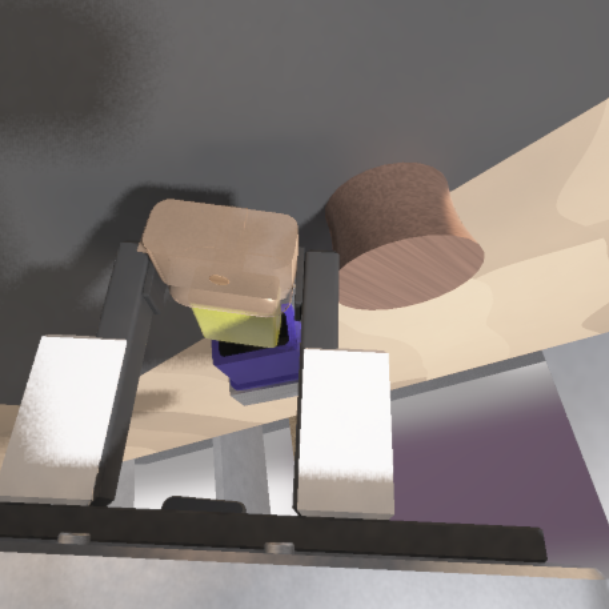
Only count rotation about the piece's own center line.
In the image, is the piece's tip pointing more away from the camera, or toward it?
Away
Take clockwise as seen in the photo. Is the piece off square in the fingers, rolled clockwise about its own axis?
Yes
